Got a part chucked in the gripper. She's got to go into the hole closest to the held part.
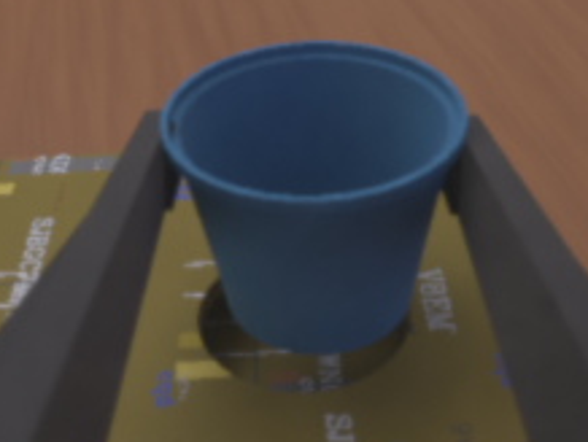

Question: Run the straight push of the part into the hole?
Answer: No. Move the part 3 mm left and 2 mm towards the camera. Then push it straight in.
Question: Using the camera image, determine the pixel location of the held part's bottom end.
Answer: [319, 289]
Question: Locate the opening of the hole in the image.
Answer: [303, 312]
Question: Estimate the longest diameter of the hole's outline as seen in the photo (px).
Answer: 214
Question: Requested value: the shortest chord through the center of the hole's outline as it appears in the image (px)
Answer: 146
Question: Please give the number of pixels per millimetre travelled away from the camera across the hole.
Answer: 4.3
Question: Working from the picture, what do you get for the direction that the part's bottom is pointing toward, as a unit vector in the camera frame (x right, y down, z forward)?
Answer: [0.04, 0.88, 0.47]
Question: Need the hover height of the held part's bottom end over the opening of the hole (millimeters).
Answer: 3
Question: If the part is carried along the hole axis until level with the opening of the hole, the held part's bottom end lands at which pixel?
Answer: [319, 301]
